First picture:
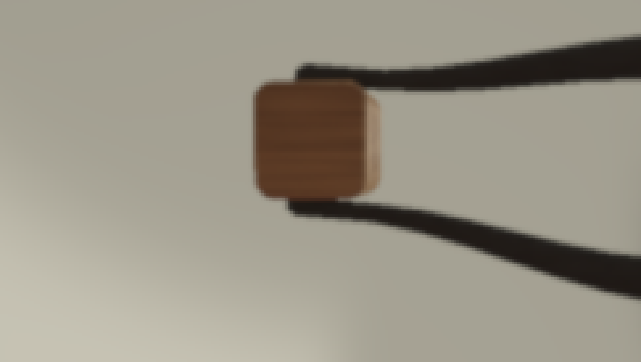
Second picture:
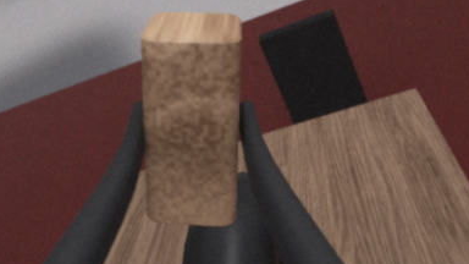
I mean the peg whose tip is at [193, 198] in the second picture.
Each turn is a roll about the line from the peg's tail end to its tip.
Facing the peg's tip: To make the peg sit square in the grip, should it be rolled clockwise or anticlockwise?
Clockwise

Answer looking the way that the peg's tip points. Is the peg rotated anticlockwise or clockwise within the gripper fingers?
Clockwise

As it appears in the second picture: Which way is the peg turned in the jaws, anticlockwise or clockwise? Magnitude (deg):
5 degrees clockwise

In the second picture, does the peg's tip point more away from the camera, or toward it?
Away
